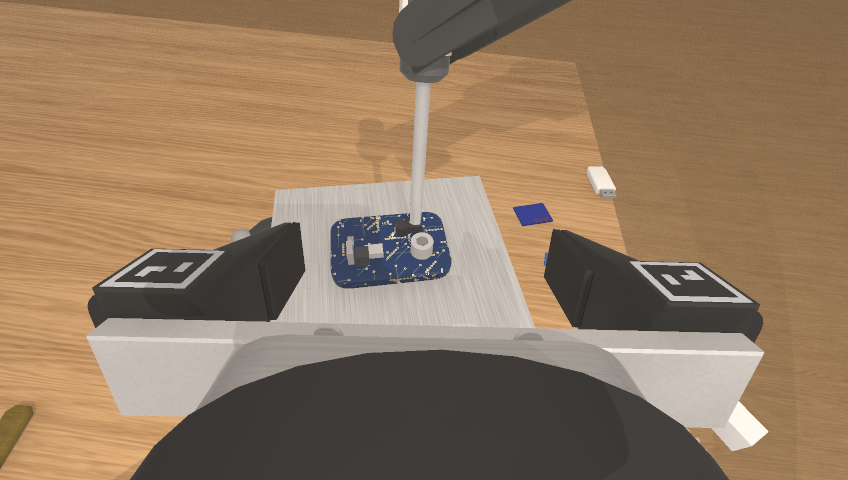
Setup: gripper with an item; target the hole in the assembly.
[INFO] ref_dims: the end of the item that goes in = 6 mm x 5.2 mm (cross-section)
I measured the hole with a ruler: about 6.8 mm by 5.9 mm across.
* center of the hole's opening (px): (422, 241)
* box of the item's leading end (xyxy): [409, 220, 420, 225]
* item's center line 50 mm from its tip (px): (421, 122)
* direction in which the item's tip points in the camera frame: [-0.06, 0.83, 0.55]
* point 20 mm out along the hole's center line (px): (424, 214)
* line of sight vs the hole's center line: 39 deg
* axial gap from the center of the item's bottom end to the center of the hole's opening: 7 mm
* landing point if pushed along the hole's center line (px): (414, 231)
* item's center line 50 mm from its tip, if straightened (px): (419, 139)

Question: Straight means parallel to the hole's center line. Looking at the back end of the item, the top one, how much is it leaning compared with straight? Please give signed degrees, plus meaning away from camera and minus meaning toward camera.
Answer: +19°

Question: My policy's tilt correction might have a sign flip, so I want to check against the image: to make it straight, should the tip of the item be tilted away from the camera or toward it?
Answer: The tip should be tilted away from the camera.

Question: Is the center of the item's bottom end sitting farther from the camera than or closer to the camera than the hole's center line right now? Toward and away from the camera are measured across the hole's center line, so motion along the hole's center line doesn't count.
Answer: farther

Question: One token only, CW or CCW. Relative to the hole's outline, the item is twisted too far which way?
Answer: CW

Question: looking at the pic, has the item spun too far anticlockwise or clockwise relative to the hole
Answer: clockwise

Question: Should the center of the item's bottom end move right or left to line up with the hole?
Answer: right

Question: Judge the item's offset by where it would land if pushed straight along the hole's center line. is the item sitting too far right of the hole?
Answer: no
